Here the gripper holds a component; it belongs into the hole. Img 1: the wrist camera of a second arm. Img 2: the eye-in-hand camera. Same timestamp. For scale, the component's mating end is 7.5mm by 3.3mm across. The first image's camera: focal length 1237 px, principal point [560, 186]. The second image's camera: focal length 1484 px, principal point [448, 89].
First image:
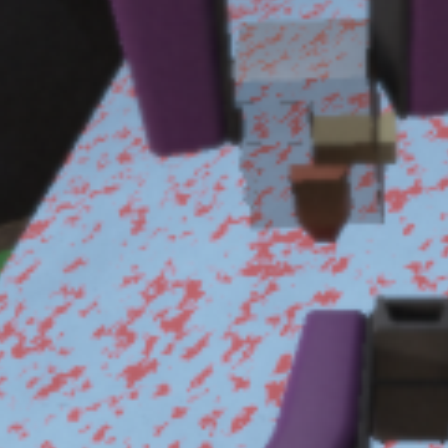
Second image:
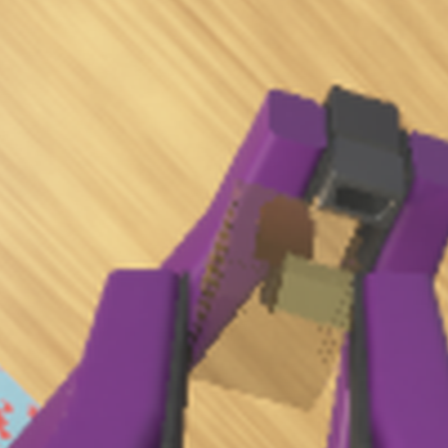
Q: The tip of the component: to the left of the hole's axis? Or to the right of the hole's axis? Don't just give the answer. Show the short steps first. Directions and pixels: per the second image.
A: Tip at [288, 203], hole at [361, 203]
Gap along the axis ≈ 9.5 mm
Pushed straight in, it lands at [289, 160]
Its miss has a component of 71.6 px left
Scale that way ≈ 7.29 px/mm
Offset = 71.6 / 7.29 = 9.8 mm
Answer: Left

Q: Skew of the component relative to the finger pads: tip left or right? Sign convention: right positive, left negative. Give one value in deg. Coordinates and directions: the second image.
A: 4

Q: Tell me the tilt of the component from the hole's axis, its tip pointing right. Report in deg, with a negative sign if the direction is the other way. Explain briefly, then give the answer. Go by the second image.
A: Tip at [288, 203]
20 mm back along its center line: [274, 302]
If it were straight, that would be at [285, 305]
The difference has a component of 10.8 px left
At about 8.43 px/mm, that's 10.8 / 8.43 = 1.3 mm
Its rear end leans asin(1.3 / 20) = 4° that way, so its tip points right
Answer: 4

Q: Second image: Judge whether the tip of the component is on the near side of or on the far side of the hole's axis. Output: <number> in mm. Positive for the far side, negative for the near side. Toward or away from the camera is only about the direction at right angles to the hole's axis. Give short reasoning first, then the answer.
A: The second image: tip at [288, 203], hole at [361, 203]
The first image: tip at [326, 239], hole at [415, 311]
Let g be the gap along the axis, d the offset away from the second image's camera, and s the offset to the right in the second image
s ≈ -9.8 mm
In the second image it looks -0.4 mm out along the axis: 0.61 g + 0.79 d + 0.03 s = -0.4
In the first image it looks 9.3 mm out along the axis: 0.72 g - 0.65 d + 0.24 s = 9.3
Solving: g = 9.5 mm, d = -7.4 mm
Answer: -7.4

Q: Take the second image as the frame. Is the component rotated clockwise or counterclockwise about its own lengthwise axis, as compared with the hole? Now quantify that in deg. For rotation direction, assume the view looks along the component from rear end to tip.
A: 1° counterclockwise

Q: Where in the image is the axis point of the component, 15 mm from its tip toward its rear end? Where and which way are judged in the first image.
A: [314, 147]

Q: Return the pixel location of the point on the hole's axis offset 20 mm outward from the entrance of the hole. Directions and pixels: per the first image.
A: [418, 195]

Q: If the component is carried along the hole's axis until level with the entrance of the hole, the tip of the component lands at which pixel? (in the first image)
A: [328, 293]
